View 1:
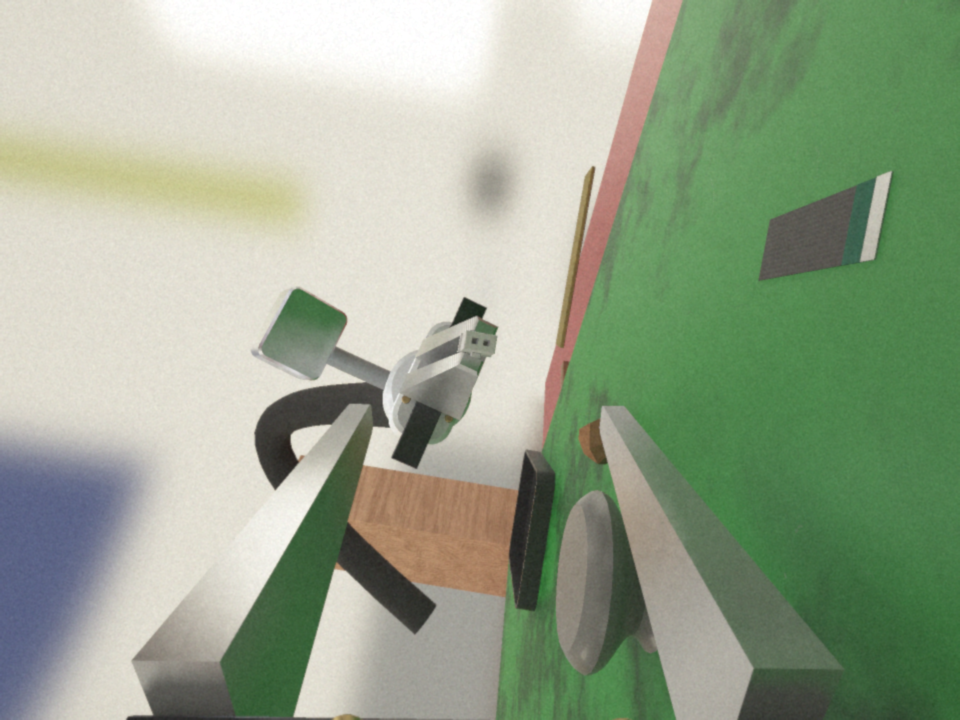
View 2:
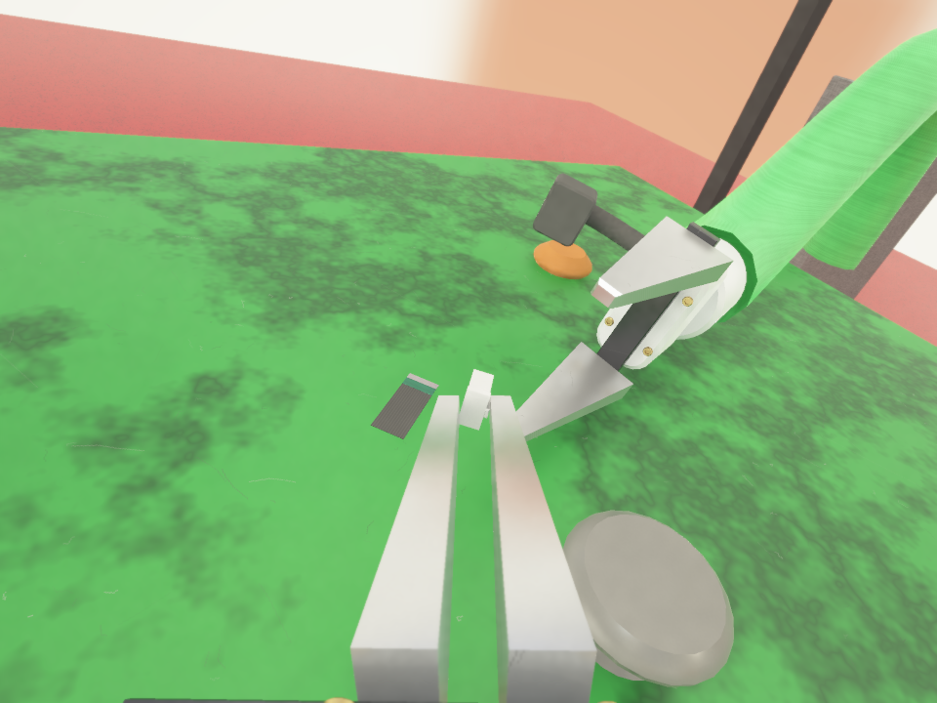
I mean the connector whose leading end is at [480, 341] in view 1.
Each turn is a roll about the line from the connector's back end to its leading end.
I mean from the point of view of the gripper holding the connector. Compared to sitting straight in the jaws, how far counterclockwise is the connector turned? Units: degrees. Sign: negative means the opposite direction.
-15

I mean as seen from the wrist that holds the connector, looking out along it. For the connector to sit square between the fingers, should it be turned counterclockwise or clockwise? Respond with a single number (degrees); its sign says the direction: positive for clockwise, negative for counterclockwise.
-15

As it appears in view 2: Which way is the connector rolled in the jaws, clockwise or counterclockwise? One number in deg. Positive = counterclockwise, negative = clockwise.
-15
